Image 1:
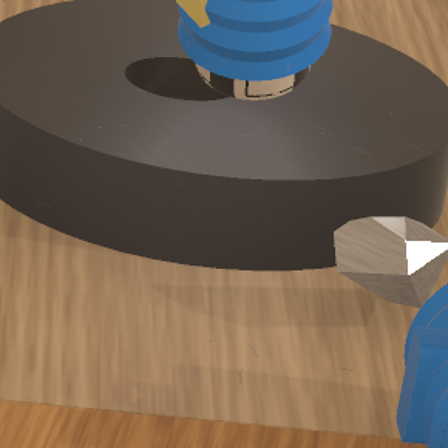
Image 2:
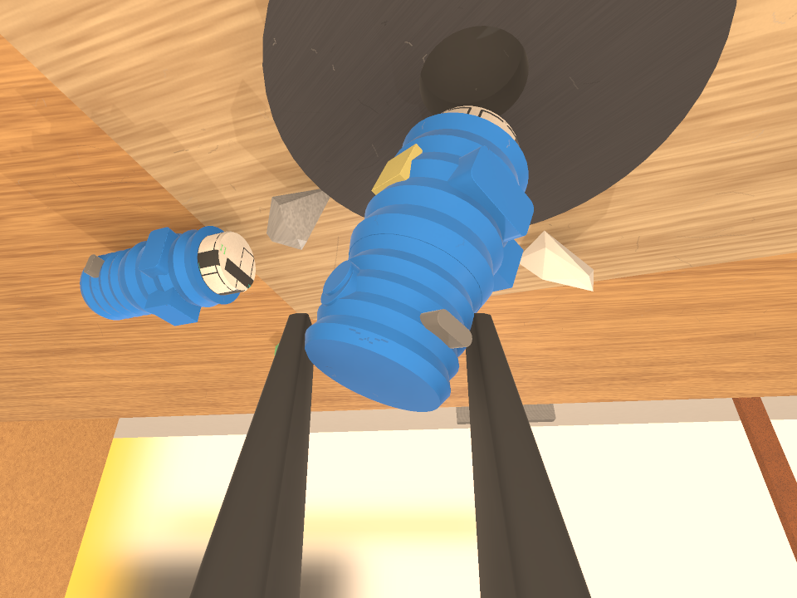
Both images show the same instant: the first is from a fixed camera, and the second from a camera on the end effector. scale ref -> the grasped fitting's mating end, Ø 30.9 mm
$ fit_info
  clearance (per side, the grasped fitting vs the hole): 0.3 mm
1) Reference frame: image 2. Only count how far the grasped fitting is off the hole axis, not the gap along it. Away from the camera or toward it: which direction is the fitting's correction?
Toward the camera.
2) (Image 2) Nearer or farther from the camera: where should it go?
nearer
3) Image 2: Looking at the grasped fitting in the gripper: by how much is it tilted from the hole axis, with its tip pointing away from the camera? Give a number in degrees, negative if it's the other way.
7.0
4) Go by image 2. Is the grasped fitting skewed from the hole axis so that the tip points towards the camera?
no
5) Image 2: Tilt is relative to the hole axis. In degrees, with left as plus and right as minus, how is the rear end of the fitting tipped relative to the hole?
+20.7°
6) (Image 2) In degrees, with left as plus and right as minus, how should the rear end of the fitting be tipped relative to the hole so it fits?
-20.7°
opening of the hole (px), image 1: x=183, y=78
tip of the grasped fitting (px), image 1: x=253, y=62
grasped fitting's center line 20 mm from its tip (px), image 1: x=255, y=3
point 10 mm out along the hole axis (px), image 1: x=187, y=43
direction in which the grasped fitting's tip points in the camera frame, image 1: [0.03, 0.64, 0.77]
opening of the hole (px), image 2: x=473, y=81
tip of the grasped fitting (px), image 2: x=472, y=147
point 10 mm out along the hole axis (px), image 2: x=476, y=103
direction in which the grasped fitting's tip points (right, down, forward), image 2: [0.37, -0.80, 0.47]
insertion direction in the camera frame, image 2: [0.00, -0.87, 0.49]
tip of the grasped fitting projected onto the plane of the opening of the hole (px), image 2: x=470, y=131
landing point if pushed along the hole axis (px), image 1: x=249, y=89
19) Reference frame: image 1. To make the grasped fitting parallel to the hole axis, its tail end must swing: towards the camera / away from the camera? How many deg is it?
away, 21.2°
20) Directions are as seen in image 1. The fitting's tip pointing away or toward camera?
away
